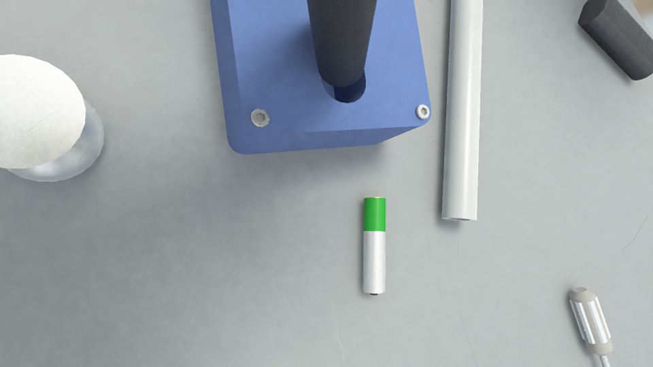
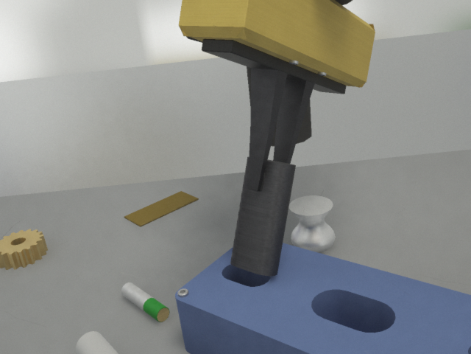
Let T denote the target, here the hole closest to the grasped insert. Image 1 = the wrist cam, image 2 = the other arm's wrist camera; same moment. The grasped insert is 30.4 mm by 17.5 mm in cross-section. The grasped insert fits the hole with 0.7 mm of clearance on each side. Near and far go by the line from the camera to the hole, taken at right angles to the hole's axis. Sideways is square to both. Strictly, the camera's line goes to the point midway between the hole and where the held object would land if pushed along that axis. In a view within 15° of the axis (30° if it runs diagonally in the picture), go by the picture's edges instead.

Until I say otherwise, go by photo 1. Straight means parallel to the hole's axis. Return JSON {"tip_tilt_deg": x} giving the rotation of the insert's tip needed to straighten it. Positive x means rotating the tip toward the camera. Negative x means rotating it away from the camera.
{"tip_tilt_deg": 18}

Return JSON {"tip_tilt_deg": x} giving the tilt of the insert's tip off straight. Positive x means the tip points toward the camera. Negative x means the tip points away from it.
{"tip_tilt_deg": -18}

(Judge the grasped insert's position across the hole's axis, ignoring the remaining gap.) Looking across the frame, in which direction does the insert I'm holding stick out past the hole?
To the left.

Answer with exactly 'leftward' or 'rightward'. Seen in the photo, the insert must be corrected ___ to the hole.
rightward

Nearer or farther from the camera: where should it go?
nearer

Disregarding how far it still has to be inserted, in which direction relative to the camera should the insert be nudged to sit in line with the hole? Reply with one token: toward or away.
toward

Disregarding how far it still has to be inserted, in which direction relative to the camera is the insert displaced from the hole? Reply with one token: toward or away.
away

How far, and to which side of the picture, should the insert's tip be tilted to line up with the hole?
16° to the left

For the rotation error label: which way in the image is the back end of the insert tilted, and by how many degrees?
Left, 16°

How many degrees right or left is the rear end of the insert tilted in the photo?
16° left.
